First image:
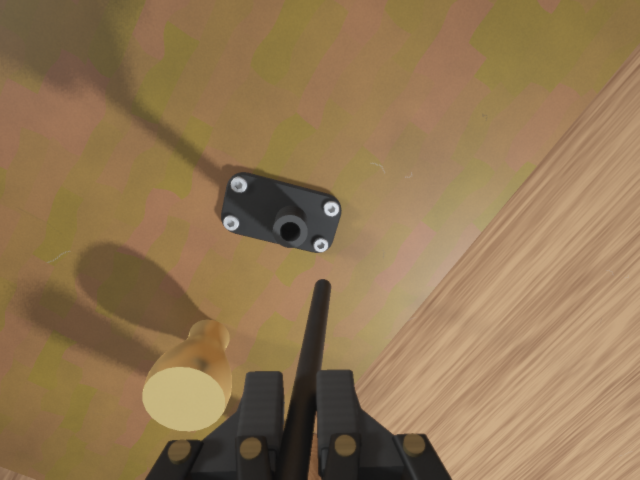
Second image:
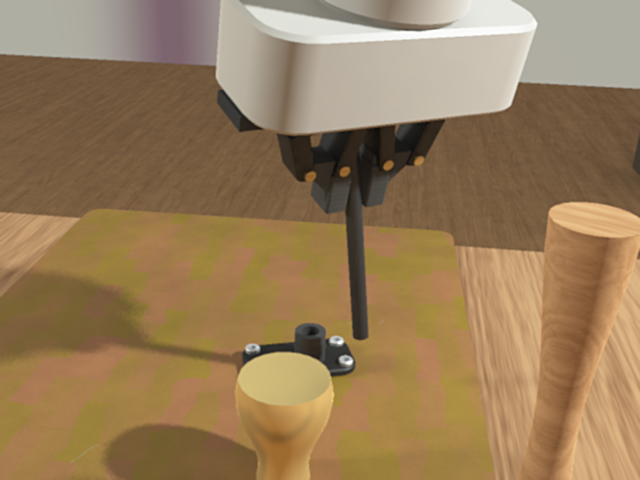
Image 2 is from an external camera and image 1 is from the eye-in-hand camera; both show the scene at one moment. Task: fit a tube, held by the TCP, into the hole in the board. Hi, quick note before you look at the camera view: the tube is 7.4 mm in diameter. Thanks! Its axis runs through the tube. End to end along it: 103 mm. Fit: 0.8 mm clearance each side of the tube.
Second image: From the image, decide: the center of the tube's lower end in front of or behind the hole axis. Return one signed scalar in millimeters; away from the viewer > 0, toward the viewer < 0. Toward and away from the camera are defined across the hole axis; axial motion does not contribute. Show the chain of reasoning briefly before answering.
The second image: tip at (360, 335), hole at (310, 330)
The first image: tip at (322, 286), hole at (290, 231)
Let g be the gap along the axis, d the offset away from the second image's camera, and s the offset to the right in the second image
s ≈ 23.7 mm
In the second image it looks -1.6 mm out along the axis: 0.86 g + 0.51 d - 0.02 s = -1.6
In the first image it looks 22.0 mm out along the axis: 0.33 g - 0.87 d + 0.36 s = 22.0
Solving: g = 6.4 mm, d = -13.0 mm
Answer: -13.0
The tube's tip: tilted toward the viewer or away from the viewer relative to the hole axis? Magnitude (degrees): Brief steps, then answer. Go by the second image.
If it were straight, the tube would be seen about 59° from end-on
It's seen about 56° from end-on
Its rear end leans 59 - 56 = 3° toward the viewer, so its tip points away from the viewer
Answer: Away, 3°
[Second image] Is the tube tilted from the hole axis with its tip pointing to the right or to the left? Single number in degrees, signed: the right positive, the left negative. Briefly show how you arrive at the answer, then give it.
Tip at (360, 335)
50 mm back along its center line: (355, 239)
If it were straight, that would be at (366, 236)
The difference has a component of 11.7 px to the left
At about 2.32 px/mm, that's 11.7 / 2.32 = 5.0 mm
Its rear end leans asin(5.0 / 50) = 6° that way, so its tip points to the right
Answer: 6
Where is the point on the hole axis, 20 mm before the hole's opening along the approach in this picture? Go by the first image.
(288, 249)
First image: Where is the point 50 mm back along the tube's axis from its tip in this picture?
(311, 358)
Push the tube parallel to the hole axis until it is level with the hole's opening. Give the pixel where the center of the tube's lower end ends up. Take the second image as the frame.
(359, 347)
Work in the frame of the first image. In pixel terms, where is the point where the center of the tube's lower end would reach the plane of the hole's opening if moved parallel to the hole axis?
(322, 280)
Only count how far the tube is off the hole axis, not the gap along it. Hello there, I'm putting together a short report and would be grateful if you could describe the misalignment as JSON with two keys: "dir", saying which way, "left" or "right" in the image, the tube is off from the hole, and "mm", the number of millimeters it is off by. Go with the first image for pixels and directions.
{"dir": "right", "mm": 14.2}
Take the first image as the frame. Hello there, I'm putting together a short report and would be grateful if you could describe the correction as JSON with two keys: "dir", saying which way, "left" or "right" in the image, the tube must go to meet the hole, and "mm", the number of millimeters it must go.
{"dir": "left", "mm": 14.2}
